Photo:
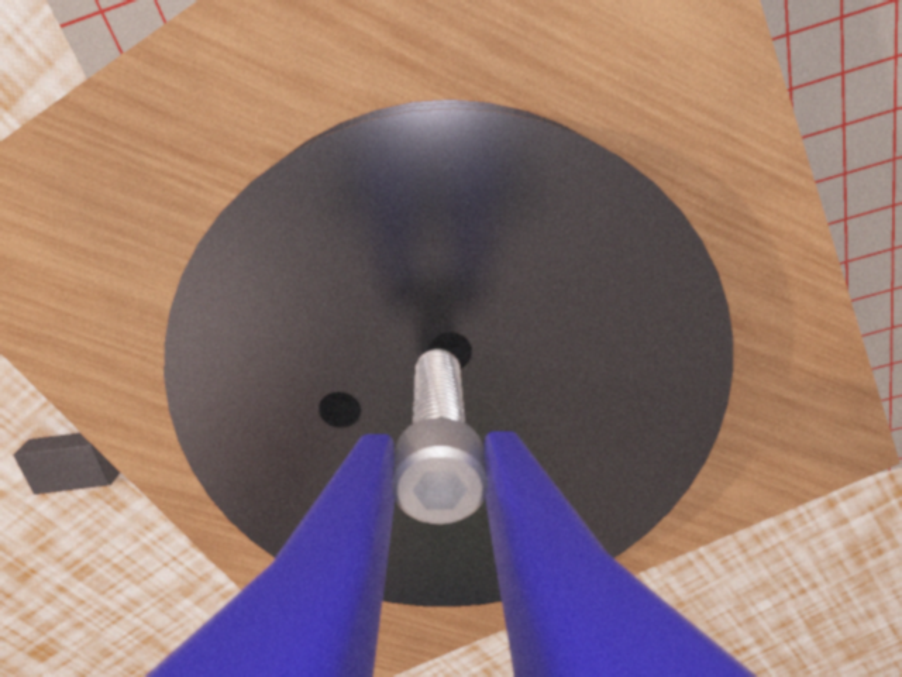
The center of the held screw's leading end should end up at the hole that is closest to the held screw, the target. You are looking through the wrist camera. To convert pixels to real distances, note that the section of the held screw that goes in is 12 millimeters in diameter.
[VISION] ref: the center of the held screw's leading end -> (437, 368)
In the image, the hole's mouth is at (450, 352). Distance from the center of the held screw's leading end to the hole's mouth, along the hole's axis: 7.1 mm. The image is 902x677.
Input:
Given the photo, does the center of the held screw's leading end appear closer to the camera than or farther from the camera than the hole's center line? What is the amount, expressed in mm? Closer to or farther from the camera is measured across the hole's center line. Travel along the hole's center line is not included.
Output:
1.2 mm farther

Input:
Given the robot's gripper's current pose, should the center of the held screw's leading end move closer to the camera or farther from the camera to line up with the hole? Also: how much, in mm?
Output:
1.2 mm closer

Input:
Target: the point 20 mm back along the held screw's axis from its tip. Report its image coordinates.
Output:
(438, 408)

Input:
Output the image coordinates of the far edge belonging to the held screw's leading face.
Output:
(438, 387)

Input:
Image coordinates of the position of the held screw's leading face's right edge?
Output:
(459, 367)

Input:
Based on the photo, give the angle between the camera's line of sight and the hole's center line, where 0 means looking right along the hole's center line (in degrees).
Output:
27

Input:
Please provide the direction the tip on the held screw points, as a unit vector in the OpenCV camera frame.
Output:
[-0.03, -0.43, 0.90]

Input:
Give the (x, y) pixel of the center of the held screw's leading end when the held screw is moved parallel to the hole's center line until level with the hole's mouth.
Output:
(437, 356)
